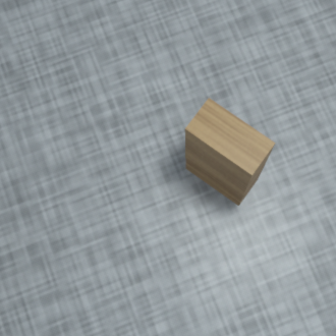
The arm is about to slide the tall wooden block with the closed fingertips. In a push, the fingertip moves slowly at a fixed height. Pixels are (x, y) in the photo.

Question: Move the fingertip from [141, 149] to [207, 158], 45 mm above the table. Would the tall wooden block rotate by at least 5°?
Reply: No.
